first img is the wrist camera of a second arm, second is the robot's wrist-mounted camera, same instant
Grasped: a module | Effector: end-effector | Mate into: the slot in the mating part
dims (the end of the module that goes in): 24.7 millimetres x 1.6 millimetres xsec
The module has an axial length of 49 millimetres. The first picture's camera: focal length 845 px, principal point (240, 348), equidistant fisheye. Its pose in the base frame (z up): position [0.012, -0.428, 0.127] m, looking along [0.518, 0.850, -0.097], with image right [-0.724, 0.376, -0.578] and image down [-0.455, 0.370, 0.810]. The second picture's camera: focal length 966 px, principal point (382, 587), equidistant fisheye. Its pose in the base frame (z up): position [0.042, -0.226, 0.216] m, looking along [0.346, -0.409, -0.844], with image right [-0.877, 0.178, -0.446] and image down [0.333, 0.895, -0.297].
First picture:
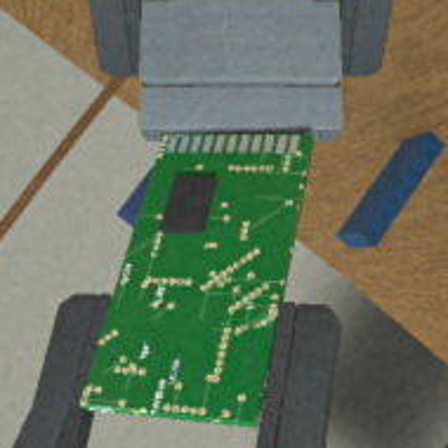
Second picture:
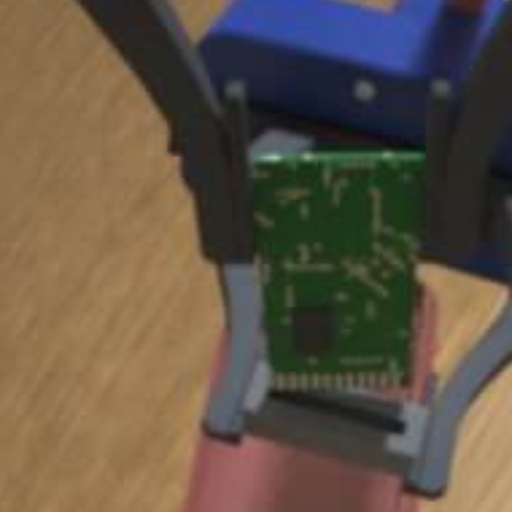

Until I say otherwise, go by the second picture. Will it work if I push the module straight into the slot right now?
Not yet. Swing the module's rear end 4 degrees to the right and 29 degrees toward the bottom of the picture, pivoting on its tip. Turn it 15 degrees clockwise, as seen from its rear end. Shift the module 1 mm to the left and 4 mm toward the bottom of the picture. Then guide it straight in.
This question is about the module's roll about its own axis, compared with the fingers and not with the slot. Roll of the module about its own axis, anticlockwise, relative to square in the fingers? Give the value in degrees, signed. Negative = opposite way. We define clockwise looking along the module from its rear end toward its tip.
0
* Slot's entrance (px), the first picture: (240, 135)
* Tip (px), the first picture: (237, 136)
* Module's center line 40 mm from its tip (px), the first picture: (180, 359)
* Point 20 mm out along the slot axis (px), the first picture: (240, 255)
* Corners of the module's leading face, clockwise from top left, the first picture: (164, 133), (313, 134), (314, 140), (167, 140)
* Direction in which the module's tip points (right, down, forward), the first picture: [0.19, -0.88, 0.44]
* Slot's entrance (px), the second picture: (336, 409)
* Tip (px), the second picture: (340, 386)
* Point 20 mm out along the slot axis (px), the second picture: (342, 381)
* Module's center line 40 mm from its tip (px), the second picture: (337, 203)
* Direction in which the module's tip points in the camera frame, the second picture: [-0.02, 0.52, 0.85]
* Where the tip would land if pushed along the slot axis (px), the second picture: (340, 388)
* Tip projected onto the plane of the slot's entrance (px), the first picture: (237, 129)
